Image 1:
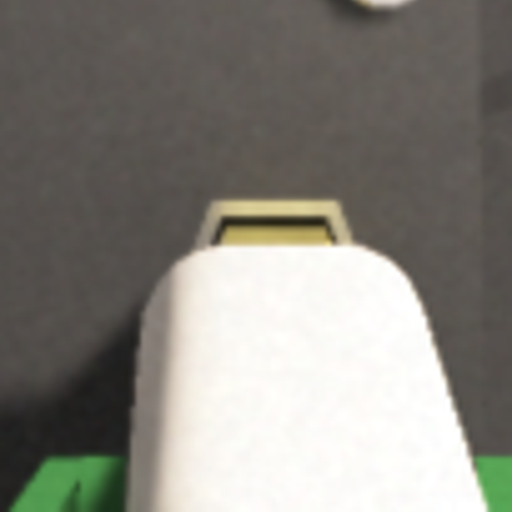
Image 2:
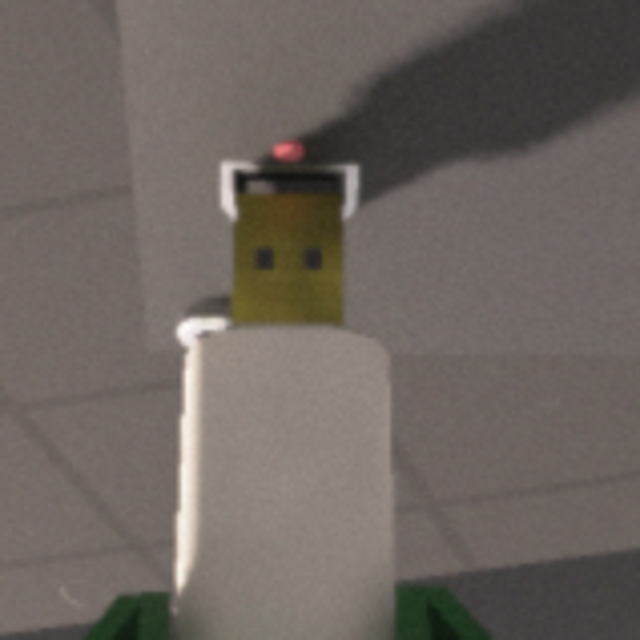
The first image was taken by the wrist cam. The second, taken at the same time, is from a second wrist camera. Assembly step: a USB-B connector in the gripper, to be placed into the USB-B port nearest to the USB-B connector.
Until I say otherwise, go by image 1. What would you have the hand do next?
It's lined up and straight, so slide it straight in.
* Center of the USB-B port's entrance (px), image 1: (274, 288)
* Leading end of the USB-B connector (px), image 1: (275, 296)
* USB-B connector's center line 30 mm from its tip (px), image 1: (295, 481)
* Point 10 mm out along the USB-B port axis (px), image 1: (280, 339)
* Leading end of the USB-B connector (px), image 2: (289, 217)
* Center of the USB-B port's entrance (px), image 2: (289, 198)
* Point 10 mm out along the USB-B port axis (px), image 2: (287, 315)
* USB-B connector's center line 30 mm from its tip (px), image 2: (285, 603)
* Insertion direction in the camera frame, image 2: [0.00, -0.76, 0.65]
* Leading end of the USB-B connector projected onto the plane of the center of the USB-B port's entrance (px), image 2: (289, 198)
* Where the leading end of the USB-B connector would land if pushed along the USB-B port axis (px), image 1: (274, 288)
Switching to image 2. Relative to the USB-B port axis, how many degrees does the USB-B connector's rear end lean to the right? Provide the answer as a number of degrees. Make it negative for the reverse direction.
0
